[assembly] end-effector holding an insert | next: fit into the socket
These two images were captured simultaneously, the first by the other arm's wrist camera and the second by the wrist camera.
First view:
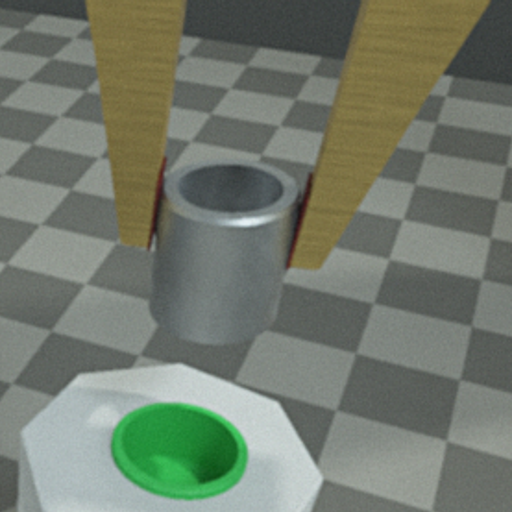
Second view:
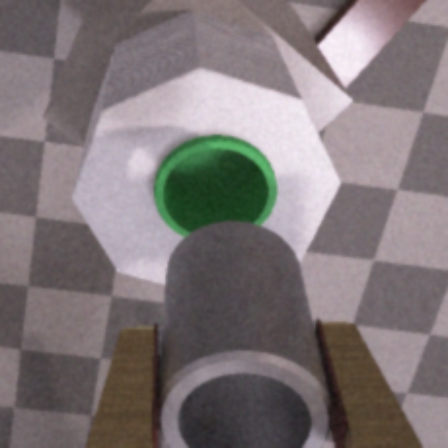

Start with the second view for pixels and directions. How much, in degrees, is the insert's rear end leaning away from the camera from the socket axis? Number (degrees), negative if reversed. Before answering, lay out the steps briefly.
If it were straight, the insert would be seen about 45° from end-on
It's seen about 45° from end-on
Its rear end leans 45 - 45 = 0°
So: 0
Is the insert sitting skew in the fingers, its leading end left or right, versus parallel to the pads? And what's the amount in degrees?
3 degrees right
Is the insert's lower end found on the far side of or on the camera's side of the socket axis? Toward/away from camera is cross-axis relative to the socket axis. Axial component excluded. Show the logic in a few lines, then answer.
The second view: leading end at (233, 277), socket at (215, 194)
The first view: leading end at (211, 307), socket at (179, 444)
Let g be the gap along the axis, d the offset away from the second view's camera, and s the offset to the right in the second view
s ≈ 1.5 mm
In the second view it looks 15.8 mm out along the axis: 0.62 g + 0.79 d - 0.01 s = 15.8
In the first view it looks 30.6 mm out along the axis: 0.75 g - 0.66 d + 0.09 s = 30.6
Solving: g = 34.4 mm, d = -7.0 mm
So: camera's side
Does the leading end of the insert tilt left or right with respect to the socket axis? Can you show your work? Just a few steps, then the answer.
Leading end at (233, 277)
20 mm back along its center line: (240, 373)
If it were straight, that would be at (247, 373)
The difference has a component of 6.4 px left
At about 6.01 px/mm, that's 6.4 / 6.01 = 1.1 mm
Its rear end leans asin(1.1 / 20) = 3° that way, so its leading end points right
So: right
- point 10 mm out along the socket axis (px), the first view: (186, 413)
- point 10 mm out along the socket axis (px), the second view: (219, 220)
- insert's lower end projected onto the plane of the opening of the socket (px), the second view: (218, 170)
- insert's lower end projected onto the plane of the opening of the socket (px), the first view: (185, 425)
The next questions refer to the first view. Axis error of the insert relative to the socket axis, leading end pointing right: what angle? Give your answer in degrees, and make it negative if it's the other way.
3
